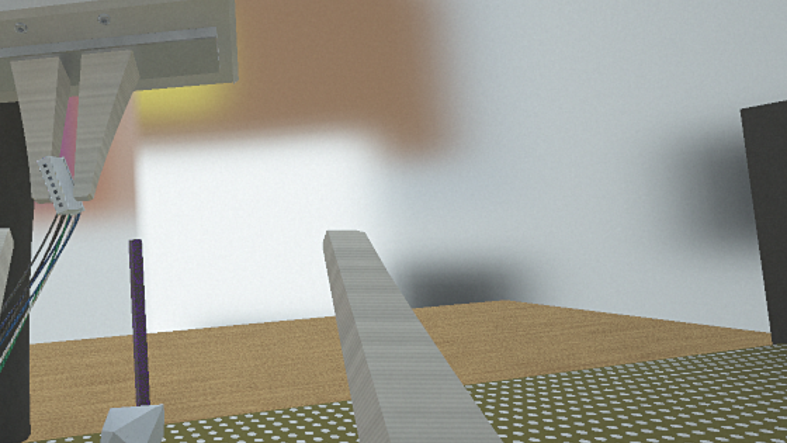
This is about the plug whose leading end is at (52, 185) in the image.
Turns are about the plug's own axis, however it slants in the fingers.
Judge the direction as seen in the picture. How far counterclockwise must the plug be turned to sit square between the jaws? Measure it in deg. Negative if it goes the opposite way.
-19
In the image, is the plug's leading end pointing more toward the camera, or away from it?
Toward
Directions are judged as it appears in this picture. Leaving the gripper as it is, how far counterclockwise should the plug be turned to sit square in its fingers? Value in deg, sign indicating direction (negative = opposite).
-19
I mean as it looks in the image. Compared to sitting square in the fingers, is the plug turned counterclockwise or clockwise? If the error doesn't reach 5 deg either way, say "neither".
Counterclockwise
